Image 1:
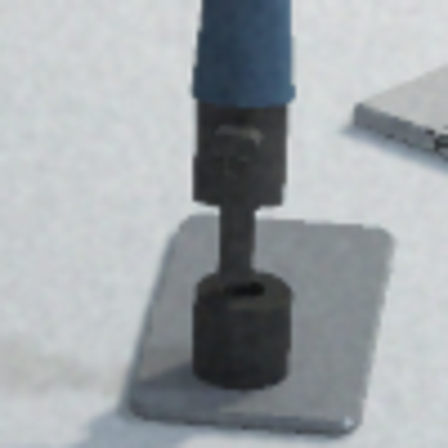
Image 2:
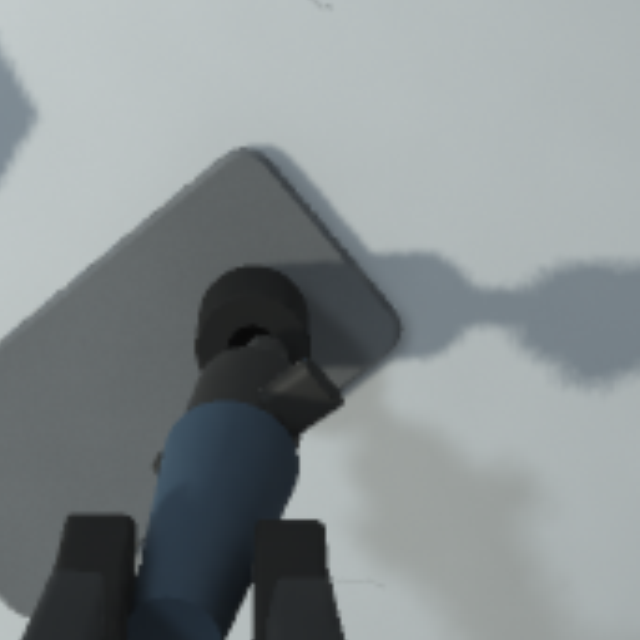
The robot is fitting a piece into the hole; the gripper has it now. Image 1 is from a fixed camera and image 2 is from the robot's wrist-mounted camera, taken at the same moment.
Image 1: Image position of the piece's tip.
(235, 281)
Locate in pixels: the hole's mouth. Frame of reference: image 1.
(243, 288)
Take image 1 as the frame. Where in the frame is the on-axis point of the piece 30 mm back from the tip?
(243, 69)
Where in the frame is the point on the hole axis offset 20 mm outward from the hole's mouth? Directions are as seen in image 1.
(248, 158)
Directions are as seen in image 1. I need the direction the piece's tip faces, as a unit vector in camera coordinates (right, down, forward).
[-0.03, 0.90, 0.44]
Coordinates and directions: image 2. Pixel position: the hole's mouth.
(252, 348)
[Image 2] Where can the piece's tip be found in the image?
(266, 353)
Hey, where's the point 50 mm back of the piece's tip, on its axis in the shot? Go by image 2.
(190, 585)
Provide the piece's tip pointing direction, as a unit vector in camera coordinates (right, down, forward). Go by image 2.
[0.17, -0.45, 0.88]
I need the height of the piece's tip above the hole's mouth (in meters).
0.002 m
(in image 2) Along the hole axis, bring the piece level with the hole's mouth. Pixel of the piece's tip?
(266, 349)
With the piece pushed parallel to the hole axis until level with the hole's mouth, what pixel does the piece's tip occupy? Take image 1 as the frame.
(234, 292)
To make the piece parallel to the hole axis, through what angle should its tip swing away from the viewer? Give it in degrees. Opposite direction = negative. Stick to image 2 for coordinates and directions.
8
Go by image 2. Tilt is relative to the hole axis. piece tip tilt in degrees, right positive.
8
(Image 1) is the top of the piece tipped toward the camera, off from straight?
no
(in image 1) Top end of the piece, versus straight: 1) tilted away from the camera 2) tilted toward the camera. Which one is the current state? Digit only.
1
